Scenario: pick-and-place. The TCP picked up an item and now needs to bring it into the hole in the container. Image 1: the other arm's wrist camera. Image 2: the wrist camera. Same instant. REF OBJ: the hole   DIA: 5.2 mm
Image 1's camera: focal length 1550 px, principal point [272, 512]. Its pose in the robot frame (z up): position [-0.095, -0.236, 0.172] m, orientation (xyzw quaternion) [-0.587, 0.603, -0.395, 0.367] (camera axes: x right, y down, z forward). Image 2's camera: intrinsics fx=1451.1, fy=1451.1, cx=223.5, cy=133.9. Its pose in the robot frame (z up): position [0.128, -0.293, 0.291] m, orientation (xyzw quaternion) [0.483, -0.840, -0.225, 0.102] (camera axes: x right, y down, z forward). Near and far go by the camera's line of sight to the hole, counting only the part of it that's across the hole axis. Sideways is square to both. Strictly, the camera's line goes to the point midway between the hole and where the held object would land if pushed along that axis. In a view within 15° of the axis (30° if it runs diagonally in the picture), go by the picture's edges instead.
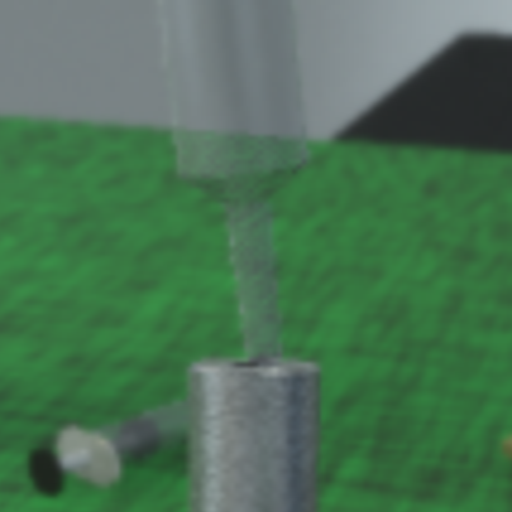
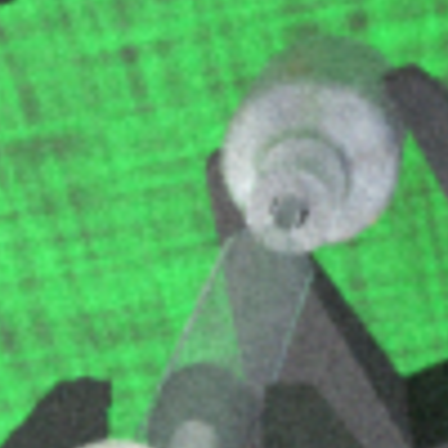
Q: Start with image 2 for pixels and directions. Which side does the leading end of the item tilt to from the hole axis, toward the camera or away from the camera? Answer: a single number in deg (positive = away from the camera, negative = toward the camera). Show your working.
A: If it were straight, the item would be seen about 20° from end-on
It's seen about 29° from end-on
Its tail end leans 29 - 20 = 9° away from the camera, so its leading end points toward the camera
So: -9
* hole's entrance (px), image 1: [254, 364]
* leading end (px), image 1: [264, 358]
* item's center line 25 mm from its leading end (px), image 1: [234, 78]
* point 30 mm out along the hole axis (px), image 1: [257, 22]
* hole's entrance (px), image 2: [288, 212]
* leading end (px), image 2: [290, 203]
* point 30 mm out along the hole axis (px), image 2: [254, 297]
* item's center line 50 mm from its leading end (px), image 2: [202, 422]
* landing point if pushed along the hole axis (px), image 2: [291, 202]
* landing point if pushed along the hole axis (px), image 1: [264, 363]
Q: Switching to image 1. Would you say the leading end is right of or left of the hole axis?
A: right
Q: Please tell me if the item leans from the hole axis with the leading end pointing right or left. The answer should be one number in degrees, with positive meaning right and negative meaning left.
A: 7
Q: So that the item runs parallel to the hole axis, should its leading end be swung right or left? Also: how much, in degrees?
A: left, 7°
